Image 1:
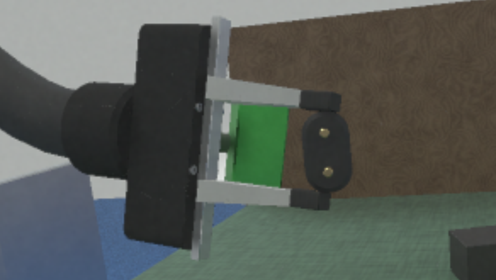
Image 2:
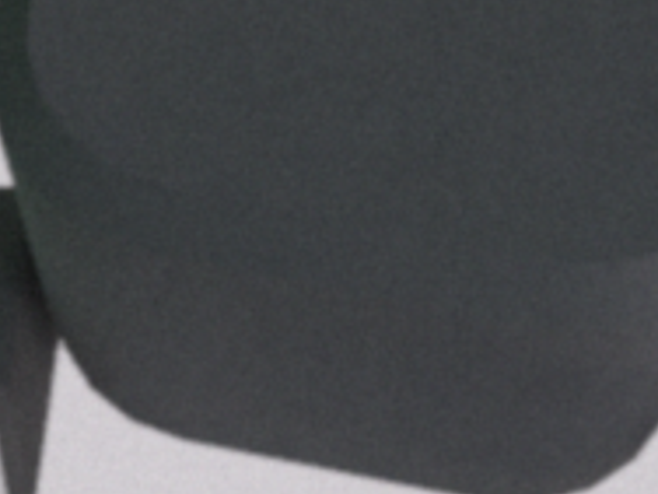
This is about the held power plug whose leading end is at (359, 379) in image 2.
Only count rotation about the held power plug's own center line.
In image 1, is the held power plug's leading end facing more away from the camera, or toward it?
Toward
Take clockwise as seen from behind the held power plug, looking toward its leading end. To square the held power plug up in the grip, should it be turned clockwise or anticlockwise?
Anticlockwise
